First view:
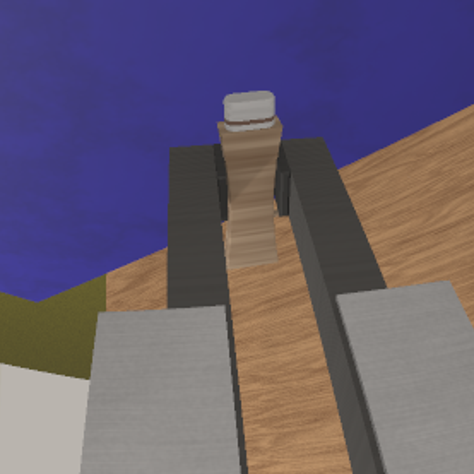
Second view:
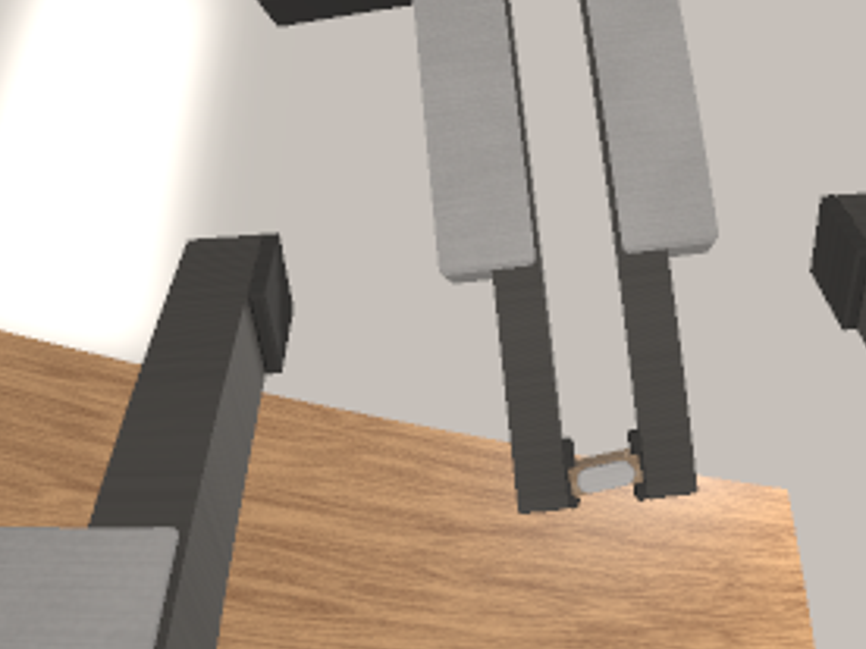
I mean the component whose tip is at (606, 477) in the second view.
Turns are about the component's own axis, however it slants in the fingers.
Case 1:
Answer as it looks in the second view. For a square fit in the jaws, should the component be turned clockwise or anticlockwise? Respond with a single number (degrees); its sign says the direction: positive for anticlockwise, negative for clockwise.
-6

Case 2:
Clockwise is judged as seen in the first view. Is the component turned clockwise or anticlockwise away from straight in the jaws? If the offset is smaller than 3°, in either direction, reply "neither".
Anticlockwise

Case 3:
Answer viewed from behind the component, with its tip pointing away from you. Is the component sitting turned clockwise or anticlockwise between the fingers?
Clockwise
